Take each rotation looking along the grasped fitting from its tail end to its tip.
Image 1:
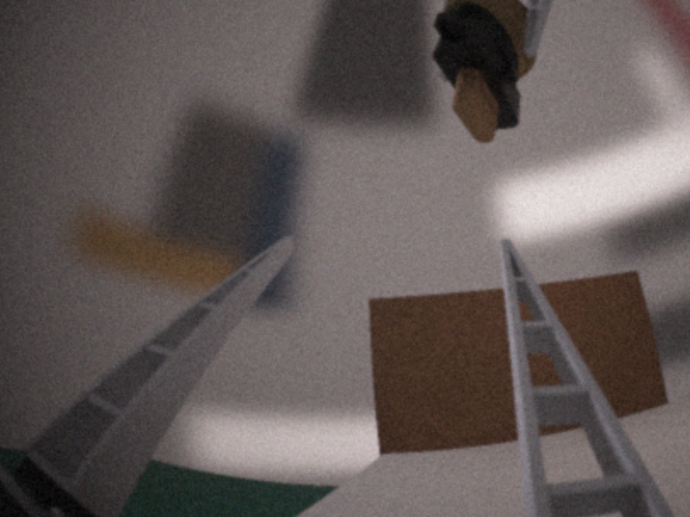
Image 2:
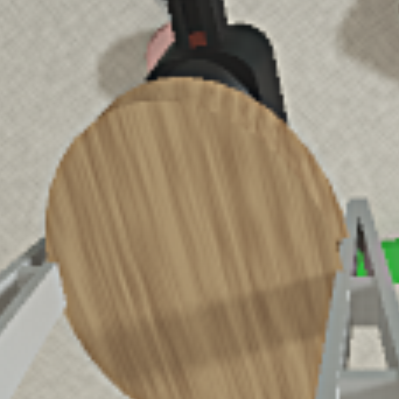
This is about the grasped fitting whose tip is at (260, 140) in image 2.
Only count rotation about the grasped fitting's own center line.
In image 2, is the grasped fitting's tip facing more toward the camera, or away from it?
Away

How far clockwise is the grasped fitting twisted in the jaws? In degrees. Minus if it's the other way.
-8
